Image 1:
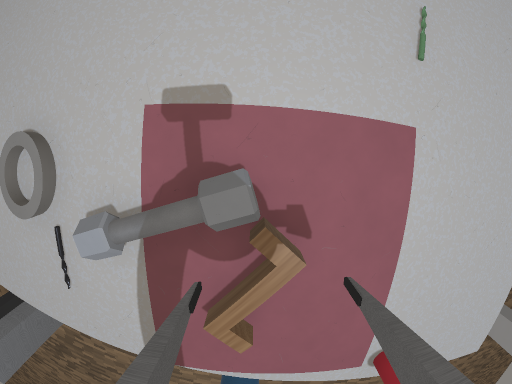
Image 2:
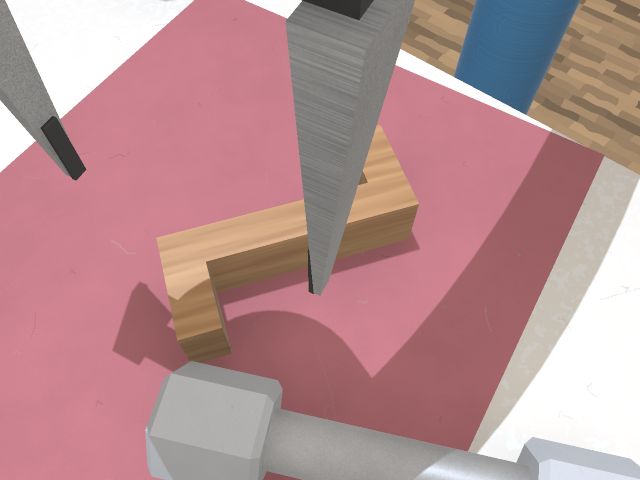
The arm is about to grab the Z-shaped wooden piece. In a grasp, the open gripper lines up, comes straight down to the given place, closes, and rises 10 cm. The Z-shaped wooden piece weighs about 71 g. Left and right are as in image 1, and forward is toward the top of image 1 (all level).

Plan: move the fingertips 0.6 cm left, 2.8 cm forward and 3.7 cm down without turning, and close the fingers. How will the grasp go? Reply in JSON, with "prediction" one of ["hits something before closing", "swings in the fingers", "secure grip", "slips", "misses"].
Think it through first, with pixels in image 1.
Open fingertips: (201, 232) and (326, 229)
Their height above the table: 3.8 cm
Way in: clear.
Between the pads: nothing. They close 0.5 cm short of it.
Answer: {"prediction": "misses"}
